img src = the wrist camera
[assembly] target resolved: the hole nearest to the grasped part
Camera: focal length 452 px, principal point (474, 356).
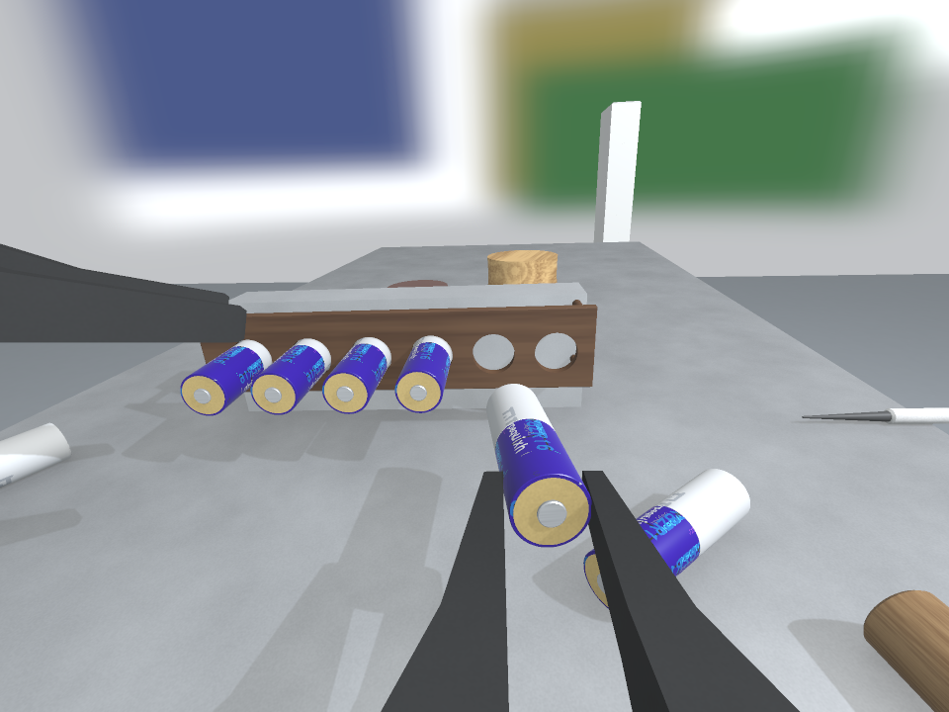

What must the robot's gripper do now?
Swing the grasped part's back end 6° left and 7° away from the camera, pivoting on its tip. Shift the grasped part 8 mm left and 1 mm towards the camera. Then slide it straight in.

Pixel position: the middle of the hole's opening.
(493, 354)

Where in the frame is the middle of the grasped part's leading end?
(512, 408)

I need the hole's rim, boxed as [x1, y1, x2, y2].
[472, 334, 514, 373]

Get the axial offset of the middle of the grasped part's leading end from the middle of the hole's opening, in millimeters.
58 mm

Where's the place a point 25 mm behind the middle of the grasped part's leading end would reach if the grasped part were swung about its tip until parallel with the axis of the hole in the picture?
(515, 442)

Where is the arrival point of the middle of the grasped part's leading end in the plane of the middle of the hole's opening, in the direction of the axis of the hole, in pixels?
(508, 355)
